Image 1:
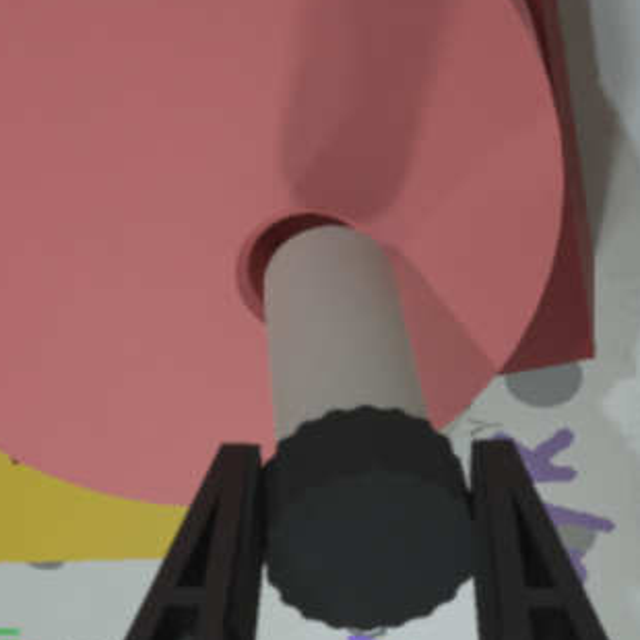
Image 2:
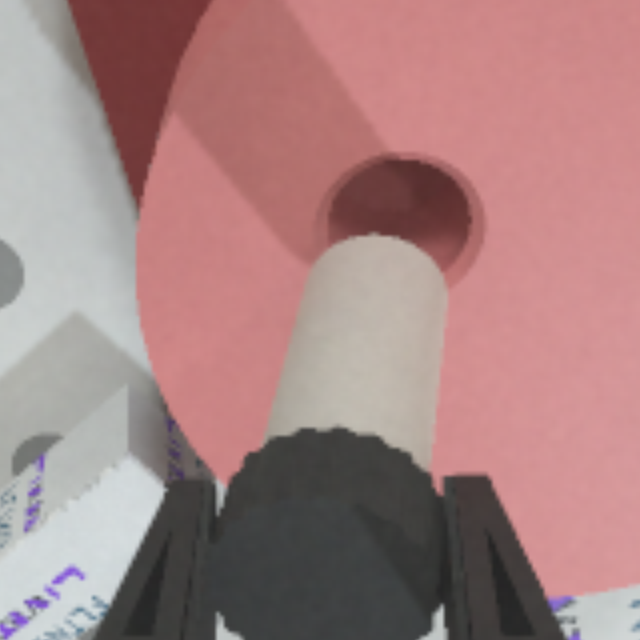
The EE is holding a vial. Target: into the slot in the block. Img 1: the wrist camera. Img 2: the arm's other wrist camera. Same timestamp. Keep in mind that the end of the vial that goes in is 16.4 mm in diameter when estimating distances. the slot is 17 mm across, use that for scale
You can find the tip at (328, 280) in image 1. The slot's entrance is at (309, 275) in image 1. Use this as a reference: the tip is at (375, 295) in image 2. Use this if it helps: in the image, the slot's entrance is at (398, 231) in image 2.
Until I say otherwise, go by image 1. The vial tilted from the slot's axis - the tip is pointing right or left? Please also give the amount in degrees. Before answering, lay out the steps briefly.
Tip at (328, 280)
50 mm back along its center line: (369, 545)
If it were straight, that would be at (311, 546)
The difference has a component of 58.0 px right
At about 10.55 px/mm, that's 58.0 / 10.55 = 5.5 mm
Its tail end leans asin(5.5 / 50) = 6° that way, so its tip points left
Answer: 6 degrees left
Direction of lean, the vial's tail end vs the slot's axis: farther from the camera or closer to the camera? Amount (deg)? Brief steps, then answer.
If it were straight, the vial would be seen about 30° from end-on
It's seen about 30° from end-on
Its tail end leans 30 - 30 = 0°
Answer: 0 degrees
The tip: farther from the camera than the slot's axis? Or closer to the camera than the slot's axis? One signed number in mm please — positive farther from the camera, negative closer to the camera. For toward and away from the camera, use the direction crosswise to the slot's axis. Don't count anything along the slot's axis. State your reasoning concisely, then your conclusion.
Image 1: tip at (328, 280), slot at (309, 275)
Image 2: tip at (375, 295), slot at (398, 231)
Let g be the gap along the axis, d the offset away from image 1's camera, and s the offset to the right in image 1
s ≈ 2.4 mm
In image 1 it looks 0.5 mm out along the axis: 0.5 g + 0.87 d - 0.01 s = 0.5
In image 2 it looks 6.9 mm out along the axis: 0.46 g - 0.88 d - 0.16 s = 6.9
Solving: g = 8.1 mm, d = -4.0 mm
Answer: -4.0
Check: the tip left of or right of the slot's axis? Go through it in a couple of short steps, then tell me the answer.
Tip at (328, 280), slot at (309, 275)
Gap along the axis ≈ 8.1 mm
Pushed straight in, it lands at (330, 249)
Its miss has a component of 18.2 px right
Scale that way ≈ 7.55 px/mm
Offset = 18.2 / 7.55 = 2.4 mm
Answer: right
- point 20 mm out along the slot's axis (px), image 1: (302, 358)
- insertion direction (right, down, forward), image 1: [0.11, -0.61, 0.79]
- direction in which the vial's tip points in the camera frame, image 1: [0.00, -0.61, 0.80]
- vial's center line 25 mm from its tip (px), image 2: (353, 417)
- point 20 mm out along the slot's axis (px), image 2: (404, 318)
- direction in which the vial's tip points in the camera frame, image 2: [0.21, -0.60, 0.77]
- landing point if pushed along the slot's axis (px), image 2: (374, 261)
